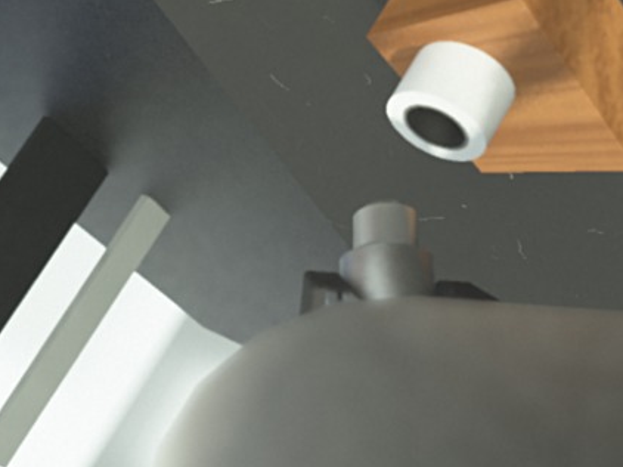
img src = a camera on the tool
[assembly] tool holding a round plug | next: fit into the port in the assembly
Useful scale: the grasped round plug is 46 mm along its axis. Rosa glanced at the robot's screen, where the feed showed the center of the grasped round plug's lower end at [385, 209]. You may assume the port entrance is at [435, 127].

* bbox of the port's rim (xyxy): [405, 106, 465, 148]
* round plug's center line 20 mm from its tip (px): [386, 286]
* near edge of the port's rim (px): [443, 113]
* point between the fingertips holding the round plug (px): [384, 307]
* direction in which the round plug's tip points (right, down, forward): [0.06, -0.94, 0.34]
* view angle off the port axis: 61°
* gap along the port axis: 24.1 mm
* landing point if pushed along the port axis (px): [432, 129]
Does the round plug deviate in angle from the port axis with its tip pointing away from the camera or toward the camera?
away
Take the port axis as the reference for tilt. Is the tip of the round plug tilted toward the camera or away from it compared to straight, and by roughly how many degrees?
Away from the camera, 9°
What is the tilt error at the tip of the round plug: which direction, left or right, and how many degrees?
Left, 28°
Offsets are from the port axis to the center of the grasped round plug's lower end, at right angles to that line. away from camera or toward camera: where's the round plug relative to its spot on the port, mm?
away from camera, 1.4 mm
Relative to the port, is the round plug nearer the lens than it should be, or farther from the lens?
Farther
